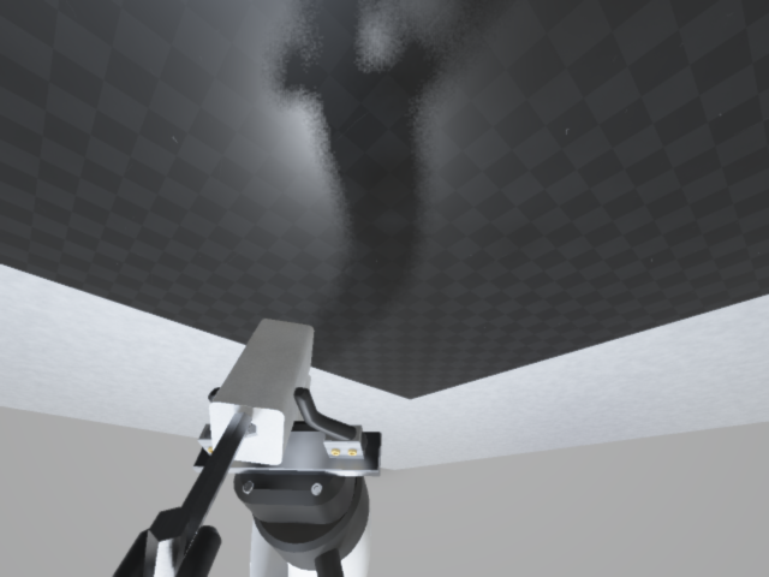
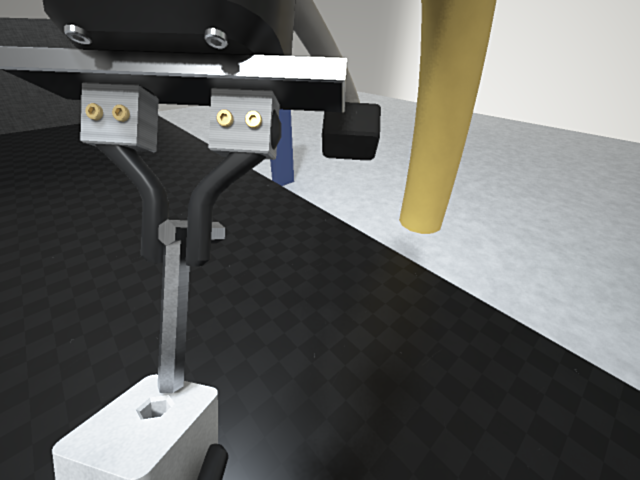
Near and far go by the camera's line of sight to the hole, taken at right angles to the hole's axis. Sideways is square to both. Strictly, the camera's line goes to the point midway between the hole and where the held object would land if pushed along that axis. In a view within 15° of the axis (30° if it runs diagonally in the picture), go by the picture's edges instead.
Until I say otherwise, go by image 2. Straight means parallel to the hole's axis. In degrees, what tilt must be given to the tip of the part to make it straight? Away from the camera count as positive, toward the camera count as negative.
+4.4°
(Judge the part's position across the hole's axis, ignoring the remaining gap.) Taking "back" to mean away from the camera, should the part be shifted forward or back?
forward
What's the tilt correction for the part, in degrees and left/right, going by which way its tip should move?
4.1° right
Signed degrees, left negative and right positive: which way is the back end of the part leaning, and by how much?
+4.1°
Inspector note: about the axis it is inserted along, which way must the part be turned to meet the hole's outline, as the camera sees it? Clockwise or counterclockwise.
counterclockwise
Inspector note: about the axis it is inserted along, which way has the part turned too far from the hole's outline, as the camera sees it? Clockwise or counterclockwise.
clockwise
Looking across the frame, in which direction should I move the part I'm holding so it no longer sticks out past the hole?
To the left.
